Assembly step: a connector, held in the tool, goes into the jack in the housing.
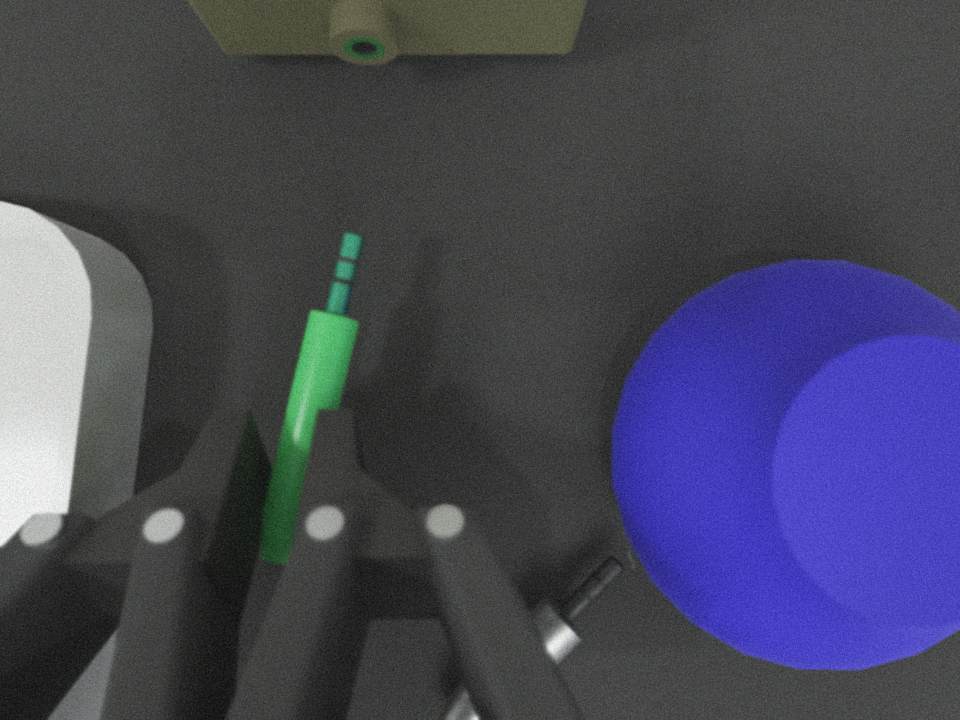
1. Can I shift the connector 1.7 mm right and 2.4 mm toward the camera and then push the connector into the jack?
Not yet. Swing the connector's rear end 13 deg right and 3 deg toward the camera, pivoting on its leading end. Then make that move, and slide it straight in.
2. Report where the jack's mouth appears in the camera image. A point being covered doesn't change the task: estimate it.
(364, 48)
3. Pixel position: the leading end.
(354, 233)
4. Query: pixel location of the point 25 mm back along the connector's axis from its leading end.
(319, 382)
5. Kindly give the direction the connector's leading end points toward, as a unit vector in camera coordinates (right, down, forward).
[0.22, -0.97, 0.04]
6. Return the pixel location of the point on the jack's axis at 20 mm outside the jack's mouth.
(365, 168)
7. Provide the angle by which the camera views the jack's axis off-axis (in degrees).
62 deg
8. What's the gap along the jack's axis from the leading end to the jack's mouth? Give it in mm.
30.1 mm
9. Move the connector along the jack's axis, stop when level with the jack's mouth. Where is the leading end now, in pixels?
(354, 54)
